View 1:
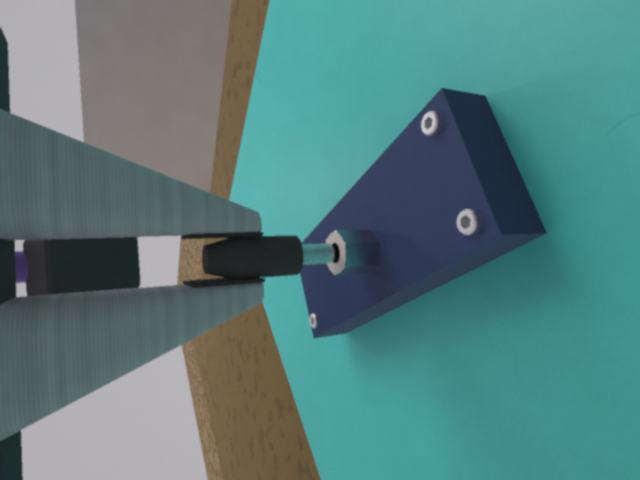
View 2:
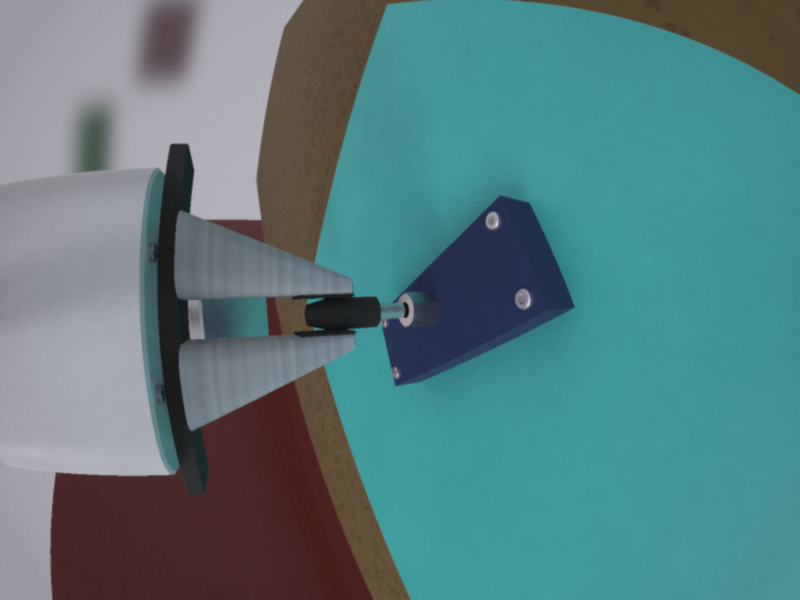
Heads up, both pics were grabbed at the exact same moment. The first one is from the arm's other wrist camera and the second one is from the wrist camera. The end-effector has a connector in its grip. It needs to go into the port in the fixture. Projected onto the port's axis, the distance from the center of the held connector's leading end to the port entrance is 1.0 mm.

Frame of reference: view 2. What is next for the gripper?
It's lined up and straight, so slide it straight in.
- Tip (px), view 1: (331, 253)
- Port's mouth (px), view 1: (335, 253)
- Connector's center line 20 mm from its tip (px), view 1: (262, 256)
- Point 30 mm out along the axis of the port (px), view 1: (227, 258)
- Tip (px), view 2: (402, 310)
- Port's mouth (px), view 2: (405, 310)
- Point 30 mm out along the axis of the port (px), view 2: (323, 314)
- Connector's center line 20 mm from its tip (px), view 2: (349, 313)
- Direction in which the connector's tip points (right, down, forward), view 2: [0.88, -0.04, 0.48]
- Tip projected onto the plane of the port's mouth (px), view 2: (405, 310)
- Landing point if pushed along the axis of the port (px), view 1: (335, 253)
